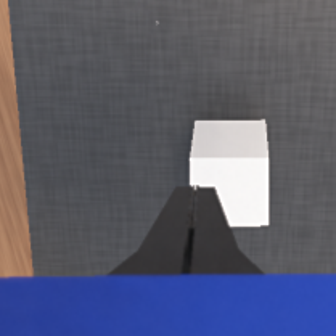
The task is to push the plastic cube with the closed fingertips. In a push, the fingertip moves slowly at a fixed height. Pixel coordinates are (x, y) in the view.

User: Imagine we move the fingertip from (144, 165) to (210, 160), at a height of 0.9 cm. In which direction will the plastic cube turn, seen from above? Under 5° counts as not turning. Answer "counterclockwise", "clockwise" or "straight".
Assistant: straight
